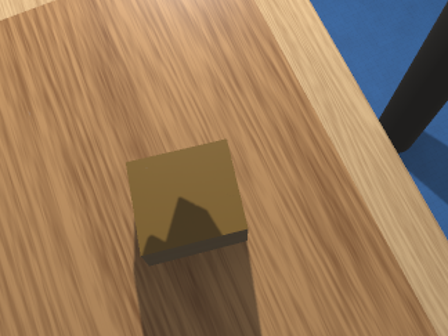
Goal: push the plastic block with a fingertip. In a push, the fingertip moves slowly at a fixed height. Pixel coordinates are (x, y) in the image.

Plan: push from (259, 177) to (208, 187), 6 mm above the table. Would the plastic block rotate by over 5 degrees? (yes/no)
yes
